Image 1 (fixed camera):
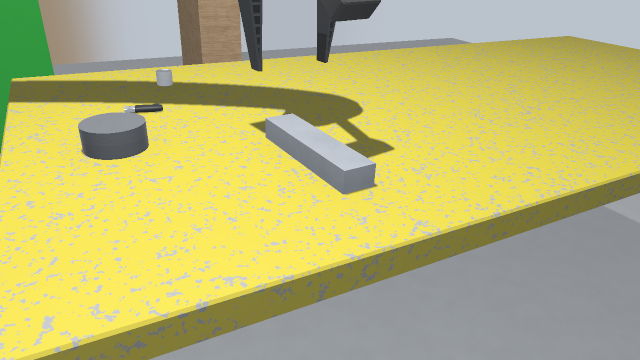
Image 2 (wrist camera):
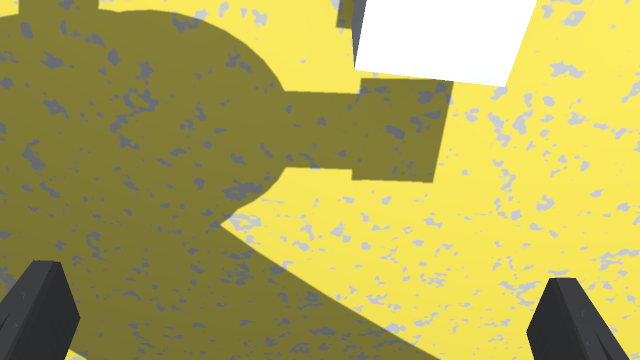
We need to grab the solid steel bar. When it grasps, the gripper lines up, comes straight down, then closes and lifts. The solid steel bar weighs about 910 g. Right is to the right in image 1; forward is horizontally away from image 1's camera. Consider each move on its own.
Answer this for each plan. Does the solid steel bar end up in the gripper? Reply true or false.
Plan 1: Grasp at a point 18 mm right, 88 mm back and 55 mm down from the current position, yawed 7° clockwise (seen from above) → true
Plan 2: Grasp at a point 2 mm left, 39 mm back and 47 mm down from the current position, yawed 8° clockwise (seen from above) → false
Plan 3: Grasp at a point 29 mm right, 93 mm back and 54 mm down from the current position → true
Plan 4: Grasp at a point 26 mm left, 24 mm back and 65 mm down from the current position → false
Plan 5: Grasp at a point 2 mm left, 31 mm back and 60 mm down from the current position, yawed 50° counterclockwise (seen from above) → false
